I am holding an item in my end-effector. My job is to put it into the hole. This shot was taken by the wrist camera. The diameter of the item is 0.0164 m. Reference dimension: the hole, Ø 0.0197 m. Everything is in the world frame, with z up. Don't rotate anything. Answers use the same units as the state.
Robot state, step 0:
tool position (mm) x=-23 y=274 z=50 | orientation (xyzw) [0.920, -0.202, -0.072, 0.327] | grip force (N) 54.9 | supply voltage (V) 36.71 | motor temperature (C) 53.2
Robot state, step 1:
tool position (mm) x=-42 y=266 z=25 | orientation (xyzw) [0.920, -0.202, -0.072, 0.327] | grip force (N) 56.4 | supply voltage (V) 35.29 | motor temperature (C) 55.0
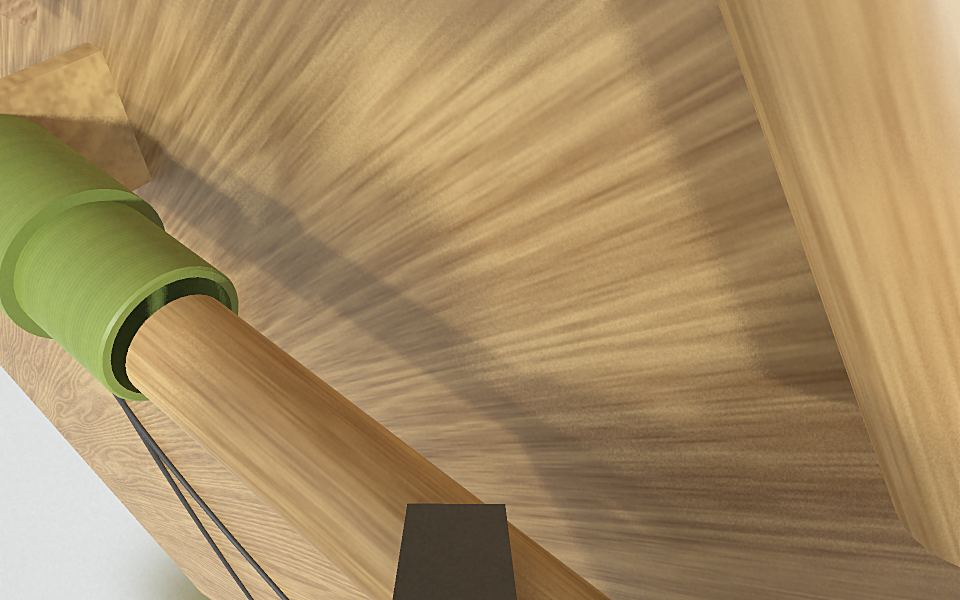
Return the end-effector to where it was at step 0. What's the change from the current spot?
x=19 y=8 z=25
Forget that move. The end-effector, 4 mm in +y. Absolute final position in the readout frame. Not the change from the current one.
x=-42 y=270 z=25
